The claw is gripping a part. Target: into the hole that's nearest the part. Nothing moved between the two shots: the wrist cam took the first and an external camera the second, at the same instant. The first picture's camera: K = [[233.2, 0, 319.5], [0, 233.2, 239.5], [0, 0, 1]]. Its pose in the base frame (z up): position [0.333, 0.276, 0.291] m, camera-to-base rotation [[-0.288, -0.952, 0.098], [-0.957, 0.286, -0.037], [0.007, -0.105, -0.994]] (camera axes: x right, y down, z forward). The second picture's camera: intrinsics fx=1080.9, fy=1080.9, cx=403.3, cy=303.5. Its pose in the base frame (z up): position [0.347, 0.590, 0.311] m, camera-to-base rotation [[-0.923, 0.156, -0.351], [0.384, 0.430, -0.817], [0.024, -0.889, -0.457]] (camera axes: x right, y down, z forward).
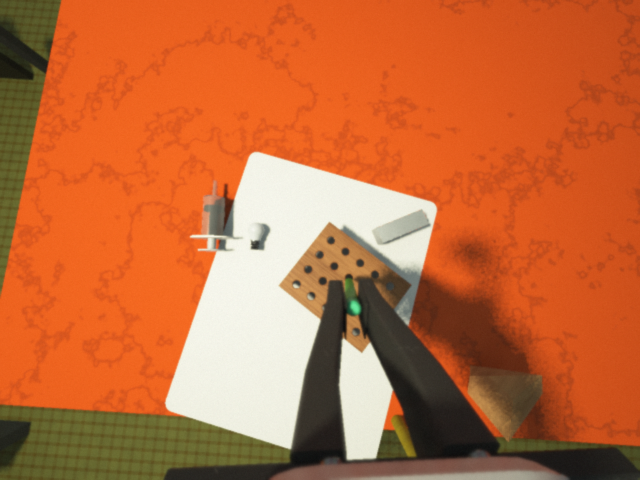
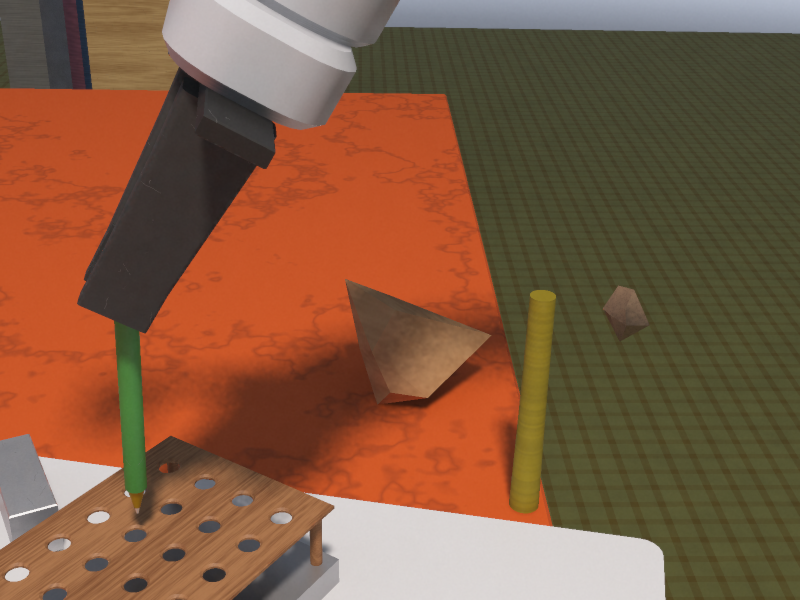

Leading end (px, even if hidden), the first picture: [348, 280]
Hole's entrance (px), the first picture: [349, 277]
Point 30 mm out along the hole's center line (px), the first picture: [353, 279]
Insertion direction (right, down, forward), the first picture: [-0.01, 0.10, 0.99]
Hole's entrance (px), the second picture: [135, 533]
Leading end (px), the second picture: [137, 512]
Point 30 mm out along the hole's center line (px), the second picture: [127, 469]
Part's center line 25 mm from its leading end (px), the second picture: [134, 463]
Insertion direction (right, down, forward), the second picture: [-0.02, 0.89, 0.46]
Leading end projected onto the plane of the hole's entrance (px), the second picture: [140, 536]
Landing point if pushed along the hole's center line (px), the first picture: [347, 279]

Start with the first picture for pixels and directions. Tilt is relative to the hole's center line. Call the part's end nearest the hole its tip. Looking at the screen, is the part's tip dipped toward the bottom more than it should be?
No

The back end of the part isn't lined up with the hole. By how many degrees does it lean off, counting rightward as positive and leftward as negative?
-6°

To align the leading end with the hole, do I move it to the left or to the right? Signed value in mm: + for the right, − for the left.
2.0

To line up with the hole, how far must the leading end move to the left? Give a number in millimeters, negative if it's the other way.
-2.0

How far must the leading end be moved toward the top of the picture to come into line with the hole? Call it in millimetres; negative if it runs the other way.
2.1

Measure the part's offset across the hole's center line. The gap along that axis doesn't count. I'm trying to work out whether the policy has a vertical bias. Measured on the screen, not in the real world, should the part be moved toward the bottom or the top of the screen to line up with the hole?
Top
